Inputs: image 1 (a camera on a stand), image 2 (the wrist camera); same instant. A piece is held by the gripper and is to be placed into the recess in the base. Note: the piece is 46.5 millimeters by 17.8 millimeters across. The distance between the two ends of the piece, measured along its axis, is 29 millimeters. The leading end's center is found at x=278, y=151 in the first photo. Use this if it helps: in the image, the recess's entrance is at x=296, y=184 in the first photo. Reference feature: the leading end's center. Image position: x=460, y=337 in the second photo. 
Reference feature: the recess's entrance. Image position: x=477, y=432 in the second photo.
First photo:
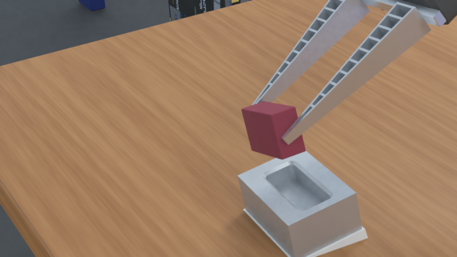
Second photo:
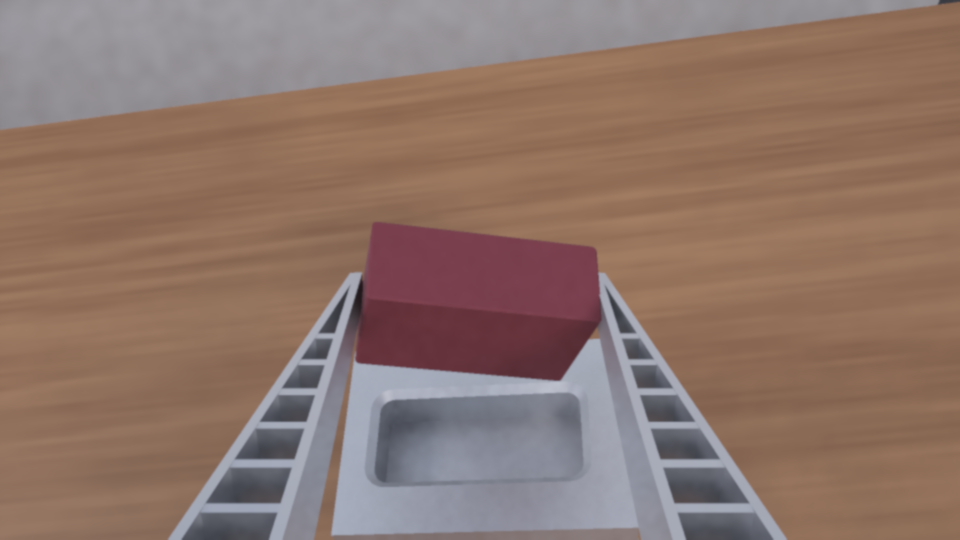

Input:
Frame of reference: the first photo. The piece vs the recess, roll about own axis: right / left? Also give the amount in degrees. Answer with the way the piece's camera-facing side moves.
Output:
1 degree right
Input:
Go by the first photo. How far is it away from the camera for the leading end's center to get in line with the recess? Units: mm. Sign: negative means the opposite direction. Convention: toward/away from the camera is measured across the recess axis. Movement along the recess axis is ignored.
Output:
3.1
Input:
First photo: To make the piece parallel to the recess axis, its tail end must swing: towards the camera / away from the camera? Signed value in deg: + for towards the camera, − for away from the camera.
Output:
19
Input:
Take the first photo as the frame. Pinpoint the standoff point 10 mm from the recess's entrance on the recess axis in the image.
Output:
x=294, y=172
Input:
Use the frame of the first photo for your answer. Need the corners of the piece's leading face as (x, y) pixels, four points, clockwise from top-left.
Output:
x=252, y=150, x=274, y=143, x=305, y=151, x=282, y=159
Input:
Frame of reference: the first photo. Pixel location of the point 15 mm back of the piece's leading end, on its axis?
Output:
x=272, y=129
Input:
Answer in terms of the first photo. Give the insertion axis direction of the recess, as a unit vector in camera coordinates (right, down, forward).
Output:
[0.20, 0.83, 0.52]
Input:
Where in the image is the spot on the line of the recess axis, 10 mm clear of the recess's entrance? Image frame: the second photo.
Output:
x=471, y=413
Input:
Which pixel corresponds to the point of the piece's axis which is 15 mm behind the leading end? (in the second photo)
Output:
x=473, y=305
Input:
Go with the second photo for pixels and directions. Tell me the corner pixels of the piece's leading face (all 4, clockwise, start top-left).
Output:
x=362, y=295, x=556, y=314, x=559, y=380, x=356, y=362
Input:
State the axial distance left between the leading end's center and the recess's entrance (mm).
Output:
31.1
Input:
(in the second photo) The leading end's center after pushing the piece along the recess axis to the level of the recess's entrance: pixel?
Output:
x=478, y=404
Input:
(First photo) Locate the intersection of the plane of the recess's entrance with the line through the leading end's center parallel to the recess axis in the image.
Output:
x=286, y=189
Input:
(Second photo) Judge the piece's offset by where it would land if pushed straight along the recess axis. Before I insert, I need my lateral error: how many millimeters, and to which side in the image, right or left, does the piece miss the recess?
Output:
2.1 mm, right
